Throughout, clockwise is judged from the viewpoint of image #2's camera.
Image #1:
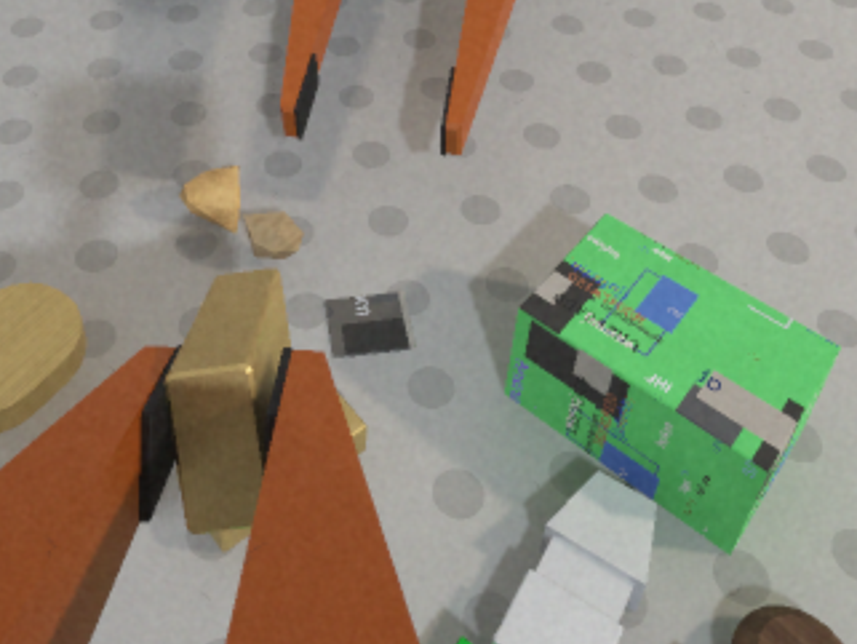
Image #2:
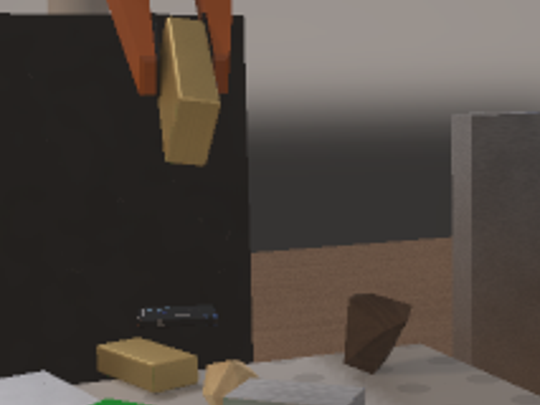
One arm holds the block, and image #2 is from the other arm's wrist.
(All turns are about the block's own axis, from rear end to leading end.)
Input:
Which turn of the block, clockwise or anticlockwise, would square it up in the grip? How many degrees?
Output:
anticlockwise, 9.6 degrees
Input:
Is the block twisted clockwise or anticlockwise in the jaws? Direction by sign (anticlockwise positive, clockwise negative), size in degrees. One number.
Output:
-9.6
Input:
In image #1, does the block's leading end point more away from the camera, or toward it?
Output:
away
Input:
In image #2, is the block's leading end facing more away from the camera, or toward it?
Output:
toward
